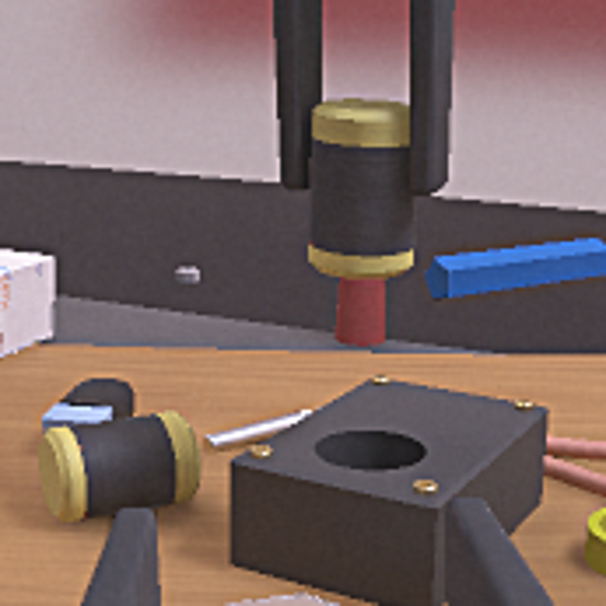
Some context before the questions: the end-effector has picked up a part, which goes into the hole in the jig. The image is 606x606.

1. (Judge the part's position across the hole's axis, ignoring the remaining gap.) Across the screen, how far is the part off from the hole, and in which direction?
3.9 mm to the left
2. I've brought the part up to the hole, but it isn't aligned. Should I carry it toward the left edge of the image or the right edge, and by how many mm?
The right edge, 3.9 mm
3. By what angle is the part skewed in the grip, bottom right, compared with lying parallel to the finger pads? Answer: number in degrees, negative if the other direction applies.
-3
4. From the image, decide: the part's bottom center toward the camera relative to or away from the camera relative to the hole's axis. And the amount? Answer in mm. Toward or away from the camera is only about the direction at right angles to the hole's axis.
Unclear from this view: probably between 3.0 mm toward and 7.0 mm away. I'd look again from closer, or from another side.
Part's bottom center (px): [360, 267]
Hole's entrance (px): [370, 449]
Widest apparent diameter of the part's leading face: 89 px
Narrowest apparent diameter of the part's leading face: 22 px
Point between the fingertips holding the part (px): [364, 189]
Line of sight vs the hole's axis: 69 degrees
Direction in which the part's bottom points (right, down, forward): [-0.04, 0.97, 0.24]
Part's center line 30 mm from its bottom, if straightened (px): [363, 140]
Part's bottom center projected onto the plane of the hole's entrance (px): [354, 442]
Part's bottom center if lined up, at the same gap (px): [376, 272]
